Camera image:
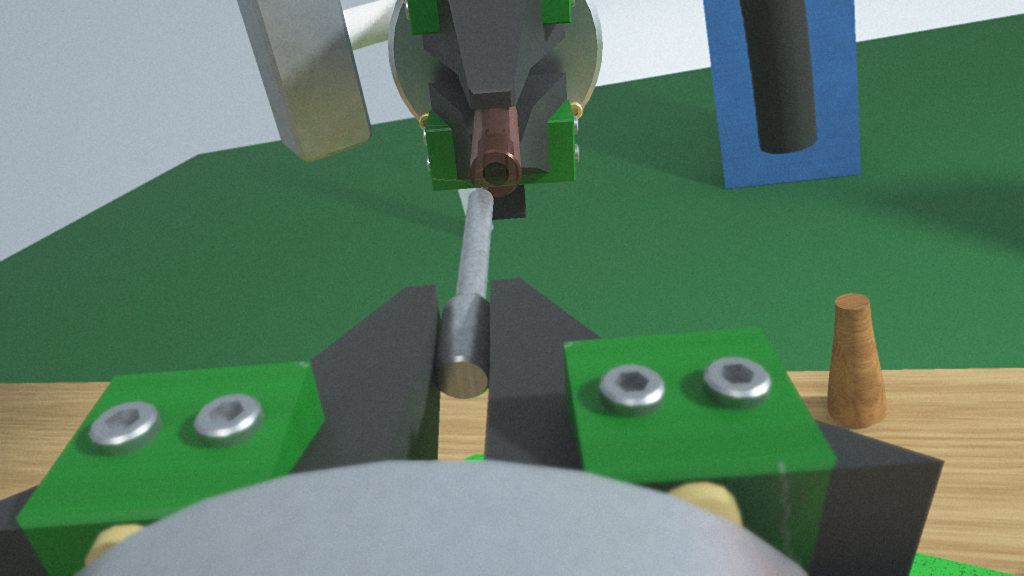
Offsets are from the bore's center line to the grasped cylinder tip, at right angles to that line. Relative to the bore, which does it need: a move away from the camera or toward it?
toward

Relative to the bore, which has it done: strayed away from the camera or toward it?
away

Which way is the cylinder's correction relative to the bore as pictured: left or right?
Right

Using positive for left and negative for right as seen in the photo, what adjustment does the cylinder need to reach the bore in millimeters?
-2.5 mm

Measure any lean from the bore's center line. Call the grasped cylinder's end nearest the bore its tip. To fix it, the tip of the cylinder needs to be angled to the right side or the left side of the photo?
It needs to be angled to the left side.

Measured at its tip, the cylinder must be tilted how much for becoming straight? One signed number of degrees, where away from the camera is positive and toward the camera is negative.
+5°

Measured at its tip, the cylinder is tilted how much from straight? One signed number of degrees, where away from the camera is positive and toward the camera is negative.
-5°

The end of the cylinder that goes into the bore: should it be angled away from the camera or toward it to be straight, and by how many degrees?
Away from the camera, 5°
